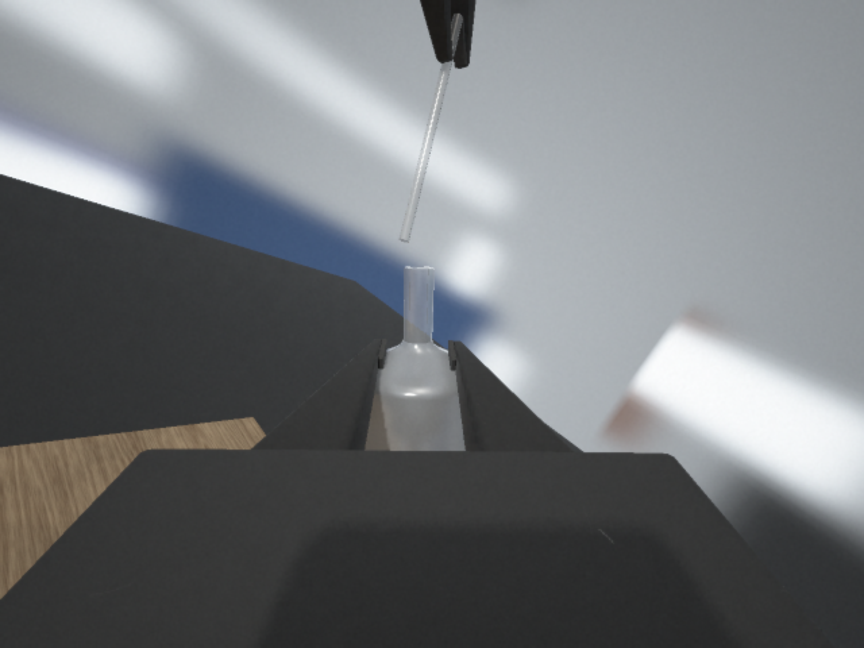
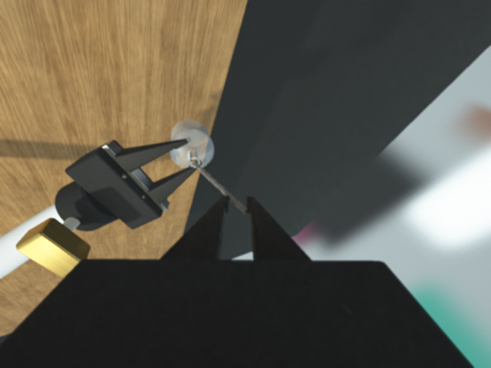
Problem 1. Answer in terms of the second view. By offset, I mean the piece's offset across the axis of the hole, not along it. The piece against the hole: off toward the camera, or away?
toward the camera
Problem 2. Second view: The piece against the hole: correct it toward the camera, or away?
away
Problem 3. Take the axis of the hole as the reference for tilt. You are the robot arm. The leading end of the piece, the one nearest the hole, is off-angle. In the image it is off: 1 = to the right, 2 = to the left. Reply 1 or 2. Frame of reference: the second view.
2
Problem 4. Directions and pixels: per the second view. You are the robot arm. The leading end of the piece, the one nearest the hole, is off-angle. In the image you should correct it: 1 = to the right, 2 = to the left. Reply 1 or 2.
1
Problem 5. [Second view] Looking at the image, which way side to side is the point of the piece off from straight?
Left
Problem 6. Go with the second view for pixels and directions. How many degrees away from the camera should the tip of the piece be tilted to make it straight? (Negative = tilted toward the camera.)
5°
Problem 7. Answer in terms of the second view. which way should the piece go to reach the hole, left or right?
right
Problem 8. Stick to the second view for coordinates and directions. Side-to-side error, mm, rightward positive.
-3 mm
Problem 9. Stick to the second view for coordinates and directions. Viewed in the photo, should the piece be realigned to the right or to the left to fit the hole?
Right
